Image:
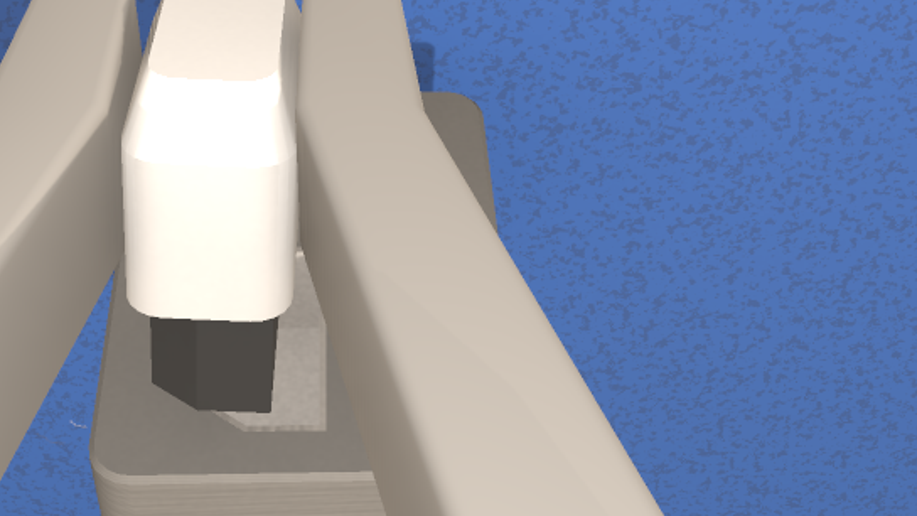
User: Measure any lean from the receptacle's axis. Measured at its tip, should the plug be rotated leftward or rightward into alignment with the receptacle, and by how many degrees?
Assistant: Rightward, 4°
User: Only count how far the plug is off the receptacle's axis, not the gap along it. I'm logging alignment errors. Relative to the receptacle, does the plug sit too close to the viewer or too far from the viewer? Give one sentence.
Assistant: It sits too close to the viewer.
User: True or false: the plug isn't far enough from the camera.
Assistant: True
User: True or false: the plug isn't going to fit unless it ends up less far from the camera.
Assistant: False
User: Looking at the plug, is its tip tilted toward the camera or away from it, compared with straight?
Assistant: toward
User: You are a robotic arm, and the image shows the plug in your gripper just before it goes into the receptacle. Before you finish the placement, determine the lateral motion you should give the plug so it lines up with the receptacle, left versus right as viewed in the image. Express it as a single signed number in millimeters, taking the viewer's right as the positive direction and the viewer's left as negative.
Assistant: +4.4 mm
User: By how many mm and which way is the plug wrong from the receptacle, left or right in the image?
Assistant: 4.4 mm left
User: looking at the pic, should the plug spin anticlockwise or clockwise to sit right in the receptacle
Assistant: anticlockwise
